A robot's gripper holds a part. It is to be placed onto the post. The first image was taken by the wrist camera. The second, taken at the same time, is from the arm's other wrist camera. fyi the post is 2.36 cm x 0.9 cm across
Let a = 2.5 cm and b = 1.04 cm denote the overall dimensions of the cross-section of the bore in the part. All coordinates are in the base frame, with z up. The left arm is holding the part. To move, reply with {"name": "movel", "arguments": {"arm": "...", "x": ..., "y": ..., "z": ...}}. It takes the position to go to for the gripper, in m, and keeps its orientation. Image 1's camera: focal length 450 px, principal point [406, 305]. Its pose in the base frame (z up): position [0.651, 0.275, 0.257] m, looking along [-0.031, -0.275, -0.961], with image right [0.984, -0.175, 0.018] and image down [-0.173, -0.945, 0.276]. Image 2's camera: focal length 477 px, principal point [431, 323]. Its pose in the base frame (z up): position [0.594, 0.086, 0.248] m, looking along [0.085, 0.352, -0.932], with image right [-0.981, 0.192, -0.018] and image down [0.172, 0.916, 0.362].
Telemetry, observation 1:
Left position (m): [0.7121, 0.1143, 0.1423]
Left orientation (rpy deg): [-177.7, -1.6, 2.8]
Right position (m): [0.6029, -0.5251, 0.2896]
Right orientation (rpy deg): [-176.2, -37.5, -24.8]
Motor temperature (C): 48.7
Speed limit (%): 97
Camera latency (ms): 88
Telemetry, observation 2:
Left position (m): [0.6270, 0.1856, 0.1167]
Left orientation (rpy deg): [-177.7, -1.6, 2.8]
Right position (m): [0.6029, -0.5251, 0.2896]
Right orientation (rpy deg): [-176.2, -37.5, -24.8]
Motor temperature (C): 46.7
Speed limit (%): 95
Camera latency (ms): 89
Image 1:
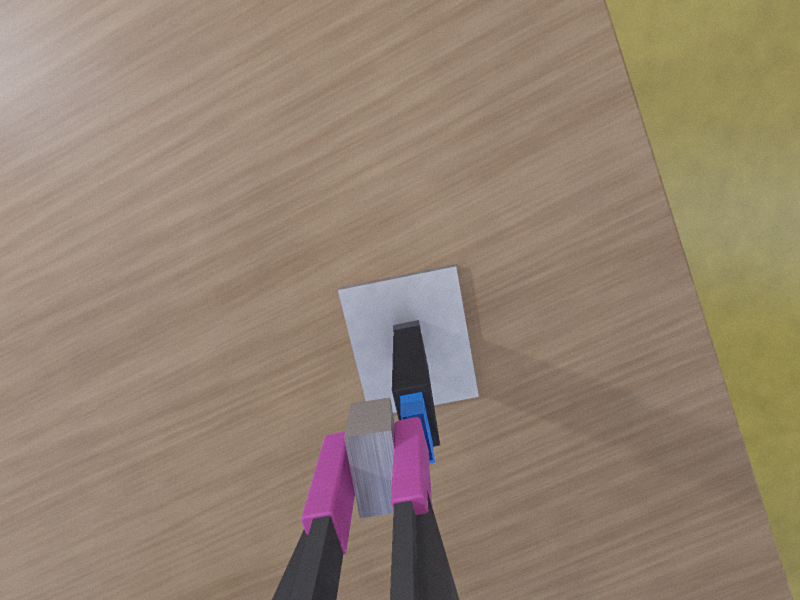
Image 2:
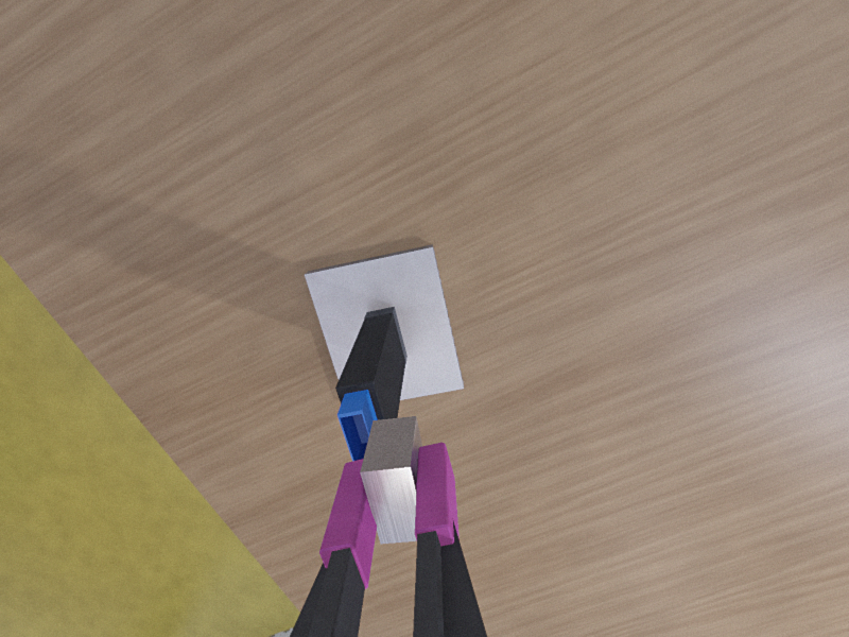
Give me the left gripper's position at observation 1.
[0.7121, 0.1143, 0.1423]
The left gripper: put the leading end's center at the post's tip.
{"name": "movel", "arguments": {"arm": "left", "x": 0.6419, "y": 0.1798, "z": 0.1142}}
